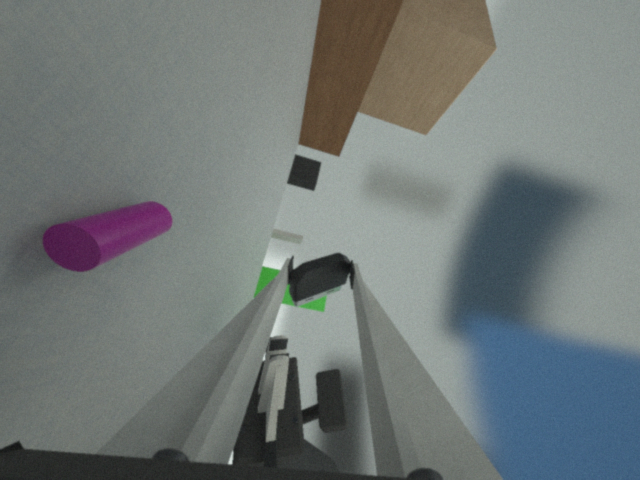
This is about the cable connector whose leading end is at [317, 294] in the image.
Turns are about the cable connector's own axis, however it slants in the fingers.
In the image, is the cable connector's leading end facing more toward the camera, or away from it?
away
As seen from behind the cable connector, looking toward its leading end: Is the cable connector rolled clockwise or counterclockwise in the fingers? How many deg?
counterclockwise, 31°
